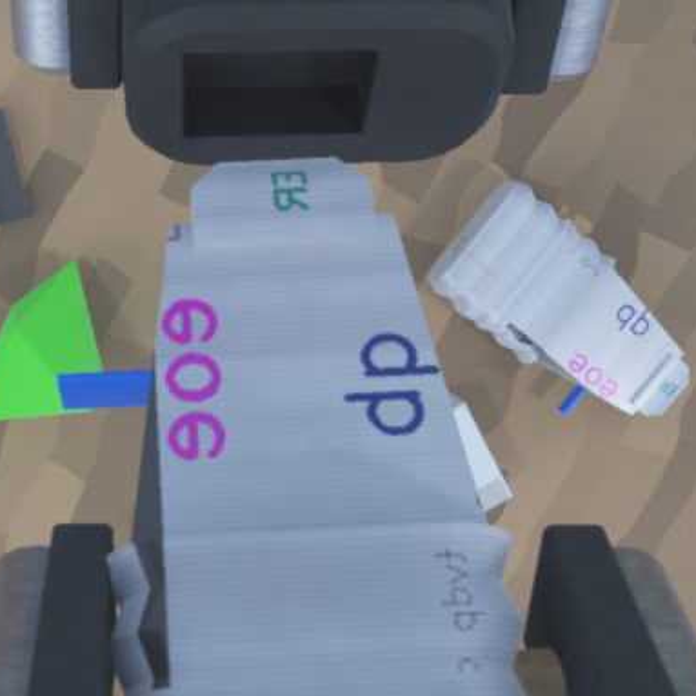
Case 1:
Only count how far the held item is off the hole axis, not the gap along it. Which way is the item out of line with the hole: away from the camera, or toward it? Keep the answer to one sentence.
It is out of line toward the camera.

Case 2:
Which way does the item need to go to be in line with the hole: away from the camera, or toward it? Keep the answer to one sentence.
It needs to go away from the camera.

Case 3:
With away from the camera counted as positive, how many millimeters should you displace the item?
3.3 mm

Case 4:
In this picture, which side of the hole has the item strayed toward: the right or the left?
It has strayed toward the left.

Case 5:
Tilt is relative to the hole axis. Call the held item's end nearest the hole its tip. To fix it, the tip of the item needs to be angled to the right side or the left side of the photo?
It needs to be angled to the right side.

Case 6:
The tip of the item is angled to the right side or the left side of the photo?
It is angled to the left side.

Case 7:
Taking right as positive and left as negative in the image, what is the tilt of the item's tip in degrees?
-2°
